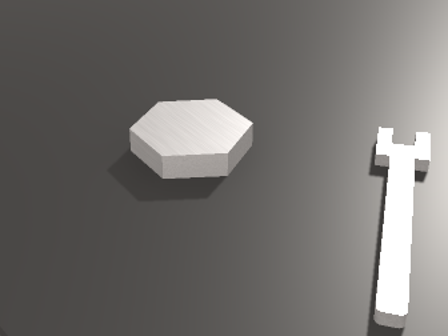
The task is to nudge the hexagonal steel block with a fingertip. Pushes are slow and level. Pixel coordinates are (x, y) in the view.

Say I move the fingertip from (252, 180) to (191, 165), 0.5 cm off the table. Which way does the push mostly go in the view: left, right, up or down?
left

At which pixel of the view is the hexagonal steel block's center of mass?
(191, 136)

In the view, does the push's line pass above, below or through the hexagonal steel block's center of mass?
Below it

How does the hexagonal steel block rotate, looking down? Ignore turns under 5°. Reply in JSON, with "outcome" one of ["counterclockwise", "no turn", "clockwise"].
{"outcome": "clockwise"}
